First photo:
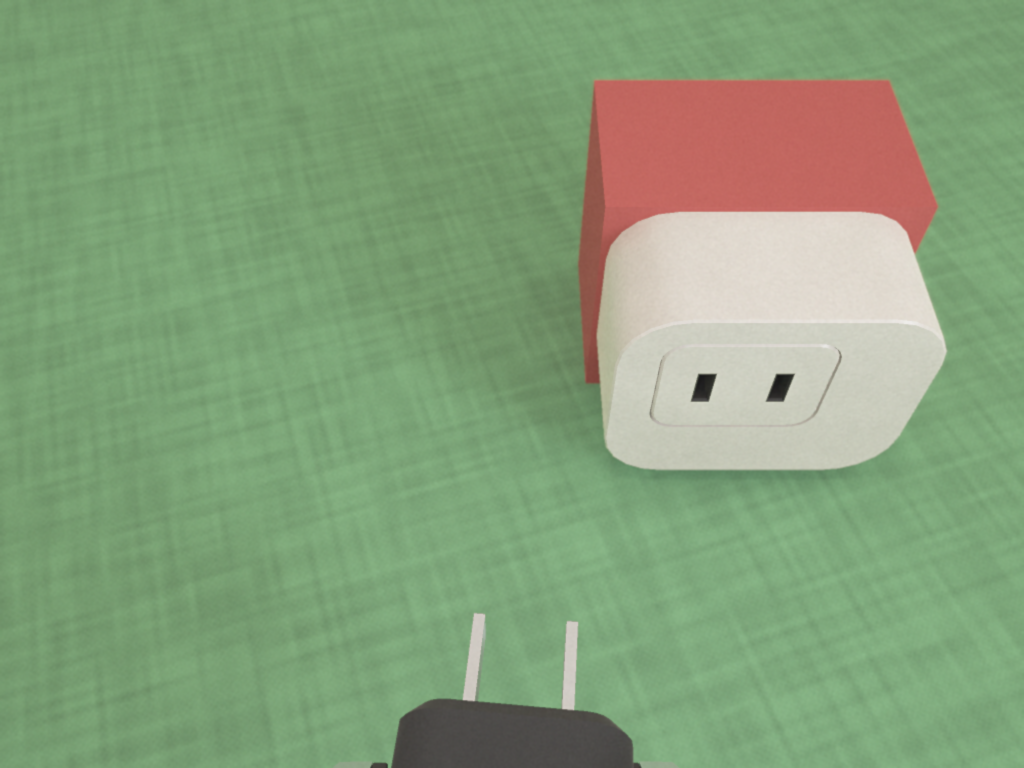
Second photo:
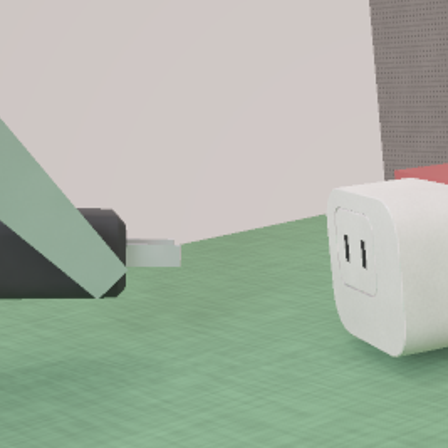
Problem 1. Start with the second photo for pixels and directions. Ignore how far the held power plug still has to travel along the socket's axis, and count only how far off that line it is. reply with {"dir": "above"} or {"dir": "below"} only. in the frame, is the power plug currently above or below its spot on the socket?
{"dir": "above"}
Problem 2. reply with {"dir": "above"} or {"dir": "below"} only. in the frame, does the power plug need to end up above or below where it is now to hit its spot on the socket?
{"dir": "below"}
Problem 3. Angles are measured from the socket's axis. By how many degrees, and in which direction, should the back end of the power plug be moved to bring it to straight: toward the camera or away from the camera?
4°, toward the camera
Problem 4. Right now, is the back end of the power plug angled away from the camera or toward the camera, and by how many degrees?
Away from the camera, 4 degrees
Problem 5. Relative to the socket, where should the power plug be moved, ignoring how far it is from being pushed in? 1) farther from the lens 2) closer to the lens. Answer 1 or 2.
2
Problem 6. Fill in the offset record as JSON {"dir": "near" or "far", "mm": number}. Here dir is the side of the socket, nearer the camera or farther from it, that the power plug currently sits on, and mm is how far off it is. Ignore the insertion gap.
{"dir": "far", "mm": 35.7}
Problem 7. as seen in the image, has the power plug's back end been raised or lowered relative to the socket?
it's been raised.
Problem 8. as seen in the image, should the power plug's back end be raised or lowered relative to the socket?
it should be lowered.
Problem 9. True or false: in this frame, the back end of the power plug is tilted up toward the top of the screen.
True
